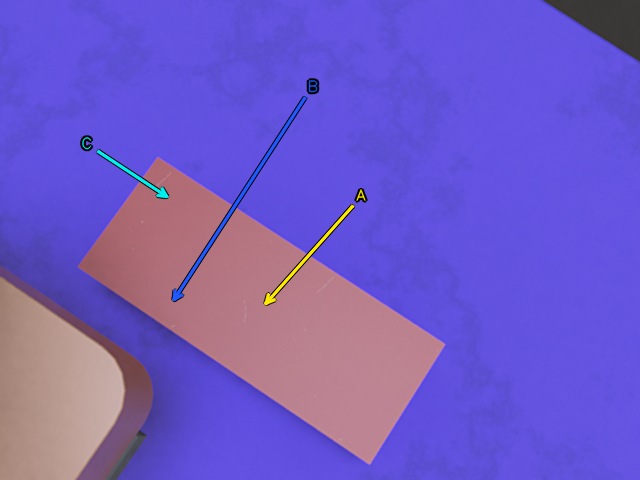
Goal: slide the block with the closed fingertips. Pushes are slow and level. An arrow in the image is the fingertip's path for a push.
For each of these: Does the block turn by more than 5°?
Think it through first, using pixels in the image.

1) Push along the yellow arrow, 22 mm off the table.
Center of mass: (263, 313)
Path: (352, 206) to (266, 303)
Looking along the push, its line passes 1 mm right of the center of mass.
That leaves almost no lever to turn it.
Answer: No.
